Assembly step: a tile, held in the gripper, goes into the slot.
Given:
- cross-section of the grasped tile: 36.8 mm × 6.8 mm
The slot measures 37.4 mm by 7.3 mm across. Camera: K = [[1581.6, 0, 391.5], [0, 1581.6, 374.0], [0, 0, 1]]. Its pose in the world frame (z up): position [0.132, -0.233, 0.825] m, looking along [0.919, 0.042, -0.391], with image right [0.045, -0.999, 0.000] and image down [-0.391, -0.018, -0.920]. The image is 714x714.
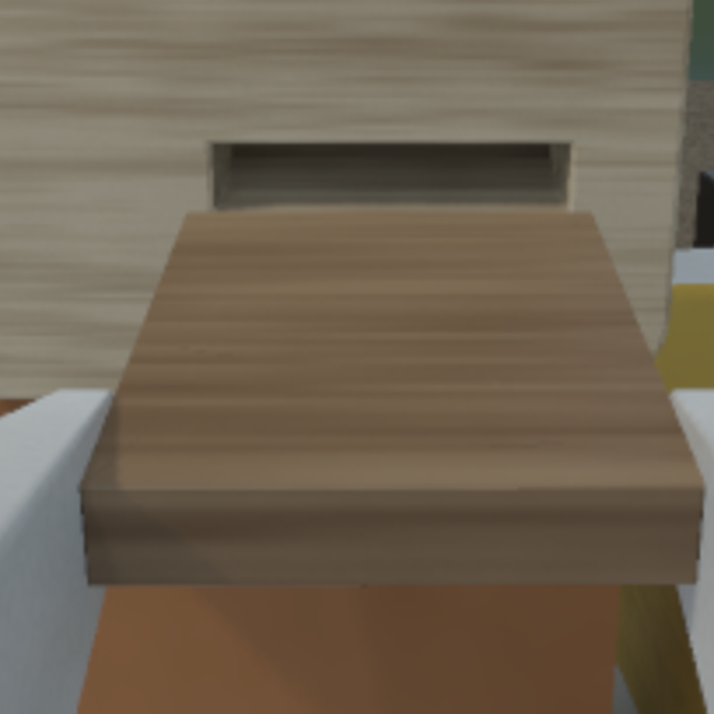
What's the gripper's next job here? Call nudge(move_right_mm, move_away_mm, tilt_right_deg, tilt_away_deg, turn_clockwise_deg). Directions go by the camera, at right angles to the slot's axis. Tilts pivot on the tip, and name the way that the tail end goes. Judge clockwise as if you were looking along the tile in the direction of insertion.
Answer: nudge(0.2, -0.1, 0, 0, 0)
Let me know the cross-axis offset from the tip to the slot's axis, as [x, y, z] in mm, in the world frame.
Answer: [0.0, -0.2, 0.1]
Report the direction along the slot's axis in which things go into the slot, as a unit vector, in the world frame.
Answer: [1.00, 0.05, 0.00]
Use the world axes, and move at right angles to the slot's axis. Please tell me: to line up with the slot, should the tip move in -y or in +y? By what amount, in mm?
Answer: 0.2 mm -y
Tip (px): (389, 246)
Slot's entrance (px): (391, 179)
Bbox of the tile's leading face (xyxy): [186, 210, 591, 281]
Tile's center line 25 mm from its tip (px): (390, 347)
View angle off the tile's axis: 18°
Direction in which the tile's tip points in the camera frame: [-0.01, -0.39, 0.92]
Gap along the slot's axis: 21.8 mm
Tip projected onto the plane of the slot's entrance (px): (389, 180)
